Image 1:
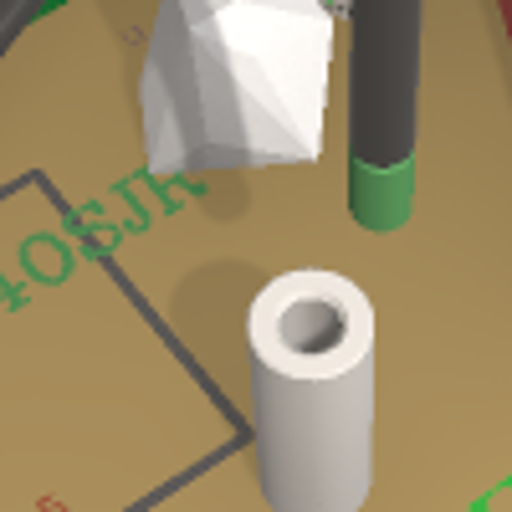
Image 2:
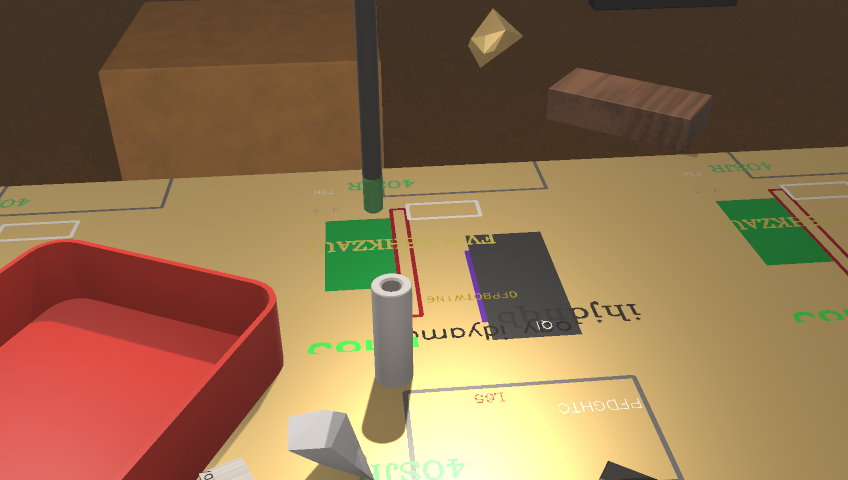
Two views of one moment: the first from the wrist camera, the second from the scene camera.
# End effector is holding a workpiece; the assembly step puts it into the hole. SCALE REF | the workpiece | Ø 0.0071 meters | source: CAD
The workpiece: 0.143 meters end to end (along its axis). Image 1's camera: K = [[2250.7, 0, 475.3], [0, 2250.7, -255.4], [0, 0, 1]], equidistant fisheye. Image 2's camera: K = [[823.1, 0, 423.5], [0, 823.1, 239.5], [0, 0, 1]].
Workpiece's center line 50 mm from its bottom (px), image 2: (368, 81)
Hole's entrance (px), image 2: (391, 284)
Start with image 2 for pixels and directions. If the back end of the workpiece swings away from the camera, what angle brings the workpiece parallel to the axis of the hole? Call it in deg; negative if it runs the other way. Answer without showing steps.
0
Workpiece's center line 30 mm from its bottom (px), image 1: (384, 55)
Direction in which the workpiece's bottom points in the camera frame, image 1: [-0.05, 0.68, 0.73]
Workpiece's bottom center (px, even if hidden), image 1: (380, 209)
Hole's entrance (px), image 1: (310, 322)
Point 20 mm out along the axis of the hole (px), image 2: (390, 240)
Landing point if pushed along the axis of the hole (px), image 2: (376, 275)
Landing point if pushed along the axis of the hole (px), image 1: (377, 334)
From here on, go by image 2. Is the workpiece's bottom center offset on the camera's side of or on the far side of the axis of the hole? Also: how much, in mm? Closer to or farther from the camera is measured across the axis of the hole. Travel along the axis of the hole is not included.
Far side, 6.1 mm
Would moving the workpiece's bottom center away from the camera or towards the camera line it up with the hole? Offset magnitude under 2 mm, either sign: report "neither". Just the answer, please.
Towards
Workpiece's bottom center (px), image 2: (373, 210)
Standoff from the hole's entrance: 29.5 mm
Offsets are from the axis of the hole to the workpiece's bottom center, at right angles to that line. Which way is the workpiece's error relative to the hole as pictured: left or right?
Left
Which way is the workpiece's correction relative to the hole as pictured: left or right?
Right
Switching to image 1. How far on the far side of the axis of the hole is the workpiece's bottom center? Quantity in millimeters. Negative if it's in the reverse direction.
-1.7
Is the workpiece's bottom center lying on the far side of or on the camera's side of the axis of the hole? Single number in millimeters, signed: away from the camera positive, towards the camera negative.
-1.7
